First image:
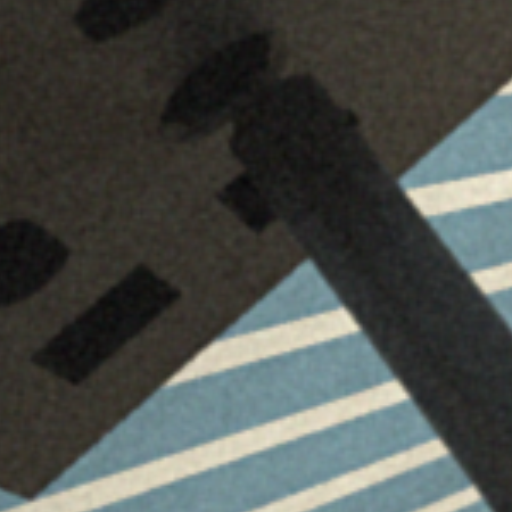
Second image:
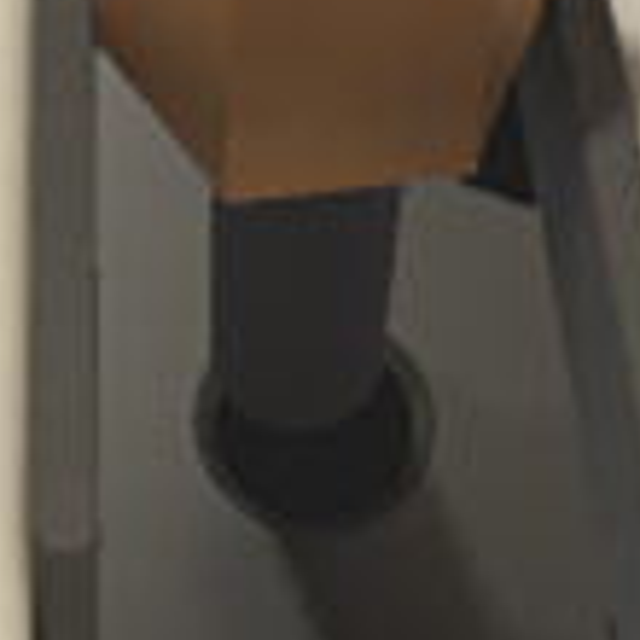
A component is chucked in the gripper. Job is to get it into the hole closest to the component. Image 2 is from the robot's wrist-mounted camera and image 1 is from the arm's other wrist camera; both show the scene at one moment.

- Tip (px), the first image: (268, 106)
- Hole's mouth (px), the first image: (224, 87)
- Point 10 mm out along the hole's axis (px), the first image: (298, 194)
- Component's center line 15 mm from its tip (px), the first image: (387, 264)
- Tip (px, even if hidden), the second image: (296, 355)
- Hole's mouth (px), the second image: (314, 421)
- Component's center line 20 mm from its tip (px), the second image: (307, 182)
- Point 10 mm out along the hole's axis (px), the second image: (327, 344)
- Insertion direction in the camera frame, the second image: [0.00, 0.44, 0.90]
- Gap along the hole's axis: 2.6 mm
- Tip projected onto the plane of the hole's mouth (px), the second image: (293, 374)
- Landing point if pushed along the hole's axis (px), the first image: (250, 80)
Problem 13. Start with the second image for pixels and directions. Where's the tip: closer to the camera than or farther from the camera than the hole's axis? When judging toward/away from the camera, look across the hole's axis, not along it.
Farther
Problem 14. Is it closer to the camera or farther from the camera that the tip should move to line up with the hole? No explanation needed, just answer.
Closer
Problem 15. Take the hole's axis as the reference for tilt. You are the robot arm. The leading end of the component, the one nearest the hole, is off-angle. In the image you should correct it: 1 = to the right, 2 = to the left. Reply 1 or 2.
2
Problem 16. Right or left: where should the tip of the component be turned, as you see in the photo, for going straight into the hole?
left
